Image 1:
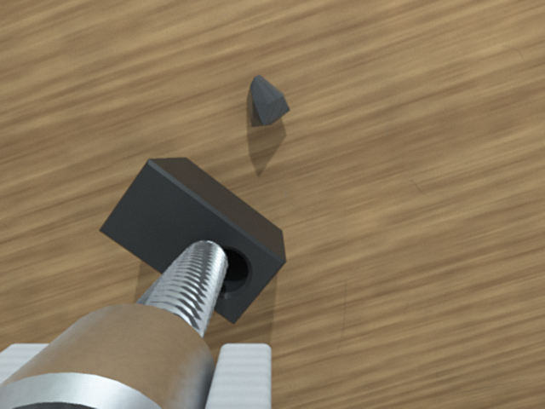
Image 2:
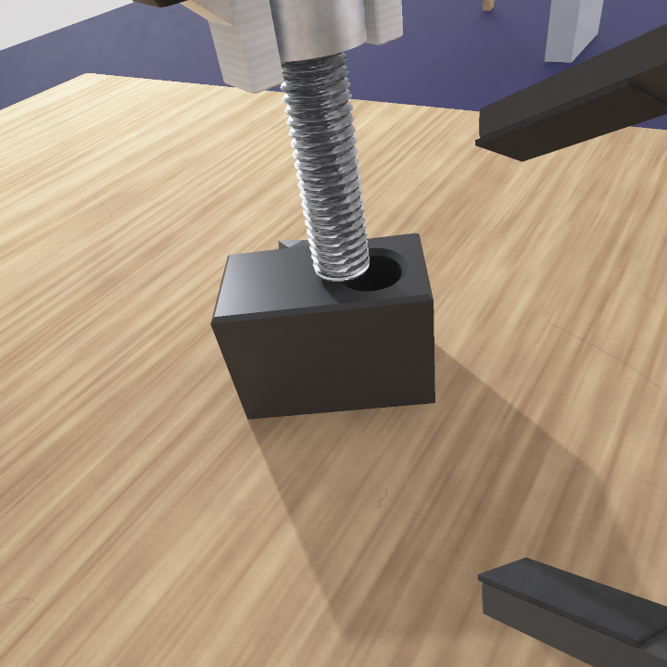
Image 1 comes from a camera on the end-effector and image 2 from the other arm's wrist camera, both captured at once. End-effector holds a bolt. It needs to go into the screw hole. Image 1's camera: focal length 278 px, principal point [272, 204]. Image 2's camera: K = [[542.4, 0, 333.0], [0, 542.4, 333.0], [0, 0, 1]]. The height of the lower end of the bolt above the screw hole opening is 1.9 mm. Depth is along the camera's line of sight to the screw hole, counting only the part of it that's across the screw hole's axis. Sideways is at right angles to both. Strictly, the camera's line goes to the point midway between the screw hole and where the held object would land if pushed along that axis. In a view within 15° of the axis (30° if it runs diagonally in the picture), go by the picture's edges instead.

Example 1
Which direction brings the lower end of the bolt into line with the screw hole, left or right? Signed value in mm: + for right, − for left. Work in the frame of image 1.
9.7
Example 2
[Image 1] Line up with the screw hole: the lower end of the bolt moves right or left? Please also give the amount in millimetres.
Right, 9.7 mm
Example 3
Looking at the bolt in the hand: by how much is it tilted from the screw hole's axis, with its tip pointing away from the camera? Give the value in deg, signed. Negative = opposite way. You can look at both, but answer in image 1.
4
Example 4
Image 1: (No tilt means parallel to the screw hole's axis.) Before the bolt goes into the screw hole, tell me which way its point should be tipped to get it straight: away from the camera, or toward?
Toward
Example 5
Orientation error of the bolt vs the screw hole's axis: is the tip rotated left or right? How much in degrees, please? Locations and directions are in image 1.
Left, 1 deg
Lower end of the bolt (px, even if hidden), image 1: [205, 261]
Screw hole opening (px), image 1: [224, 272]
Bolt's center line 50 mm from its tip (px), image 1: [167, 324]
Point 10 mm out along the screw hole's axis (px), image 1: [220, 283]
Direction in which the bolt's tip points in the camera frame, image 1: [-0.05, -0.12, 0.99]
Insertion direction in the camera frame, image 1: [0.00, -0.18, 0.98]
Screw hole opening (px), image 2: [371, 268]
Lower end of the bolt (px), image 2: [342, 267]
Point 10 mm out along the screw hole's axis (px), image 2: [368, 244]
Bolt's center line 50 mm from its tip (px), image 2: [320, 121]
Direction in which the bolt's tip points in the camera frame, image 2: [0.14, 0.78, 0.61]
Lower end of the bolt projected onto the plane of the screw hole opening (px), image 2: [343, 272]
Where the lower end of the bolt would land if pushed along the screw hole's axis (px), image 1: [206, 260]
